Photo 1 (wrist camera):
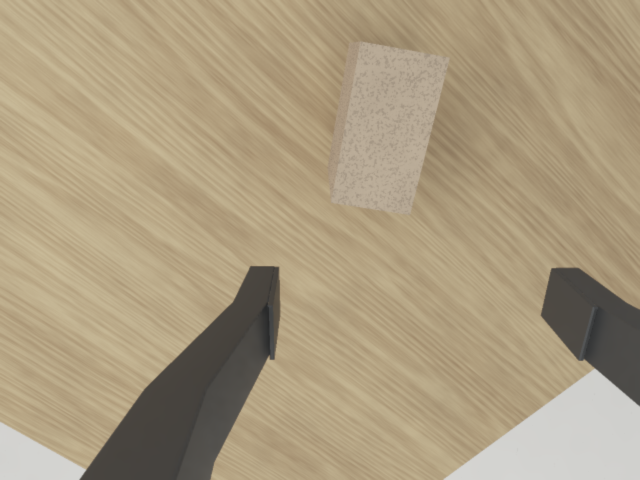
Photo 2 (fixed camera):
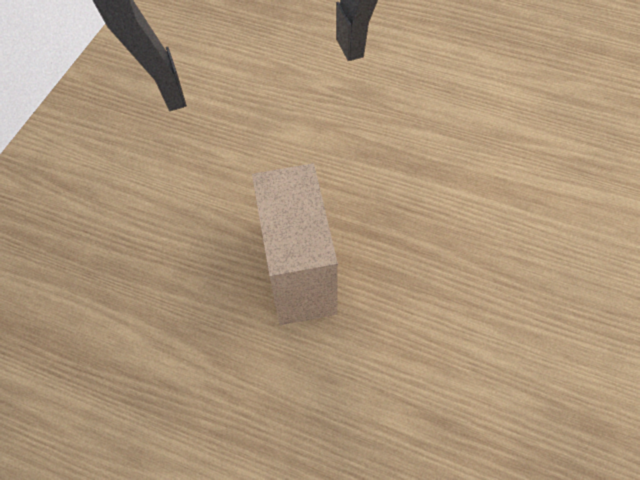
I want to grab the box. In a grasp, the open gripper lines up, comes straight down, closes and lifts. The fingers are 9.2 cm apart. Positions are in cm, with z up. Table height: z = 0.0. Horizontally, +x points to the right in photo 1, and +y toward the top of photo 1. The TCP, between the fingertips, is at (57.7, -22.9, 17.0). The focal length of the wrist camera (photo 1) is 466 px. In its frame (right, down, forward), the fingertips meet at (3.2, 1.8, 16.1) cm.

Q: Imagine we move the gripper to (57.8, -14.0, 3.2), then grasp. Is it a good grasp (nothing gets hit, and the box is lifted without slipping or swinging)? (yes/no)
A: no

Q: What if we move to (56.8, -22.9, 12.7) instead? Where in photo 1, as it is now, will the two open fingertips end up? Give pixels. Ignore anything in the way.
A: (265, 242) and (479, 244)

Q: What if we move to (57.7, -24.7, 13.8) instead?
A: (286, 290) and (503, 291)

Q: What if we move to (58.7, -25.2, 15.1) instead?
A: (310, 317) and (538, 318)

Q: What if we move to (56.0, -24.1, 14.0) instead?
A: (246, 281) and (467, 282)
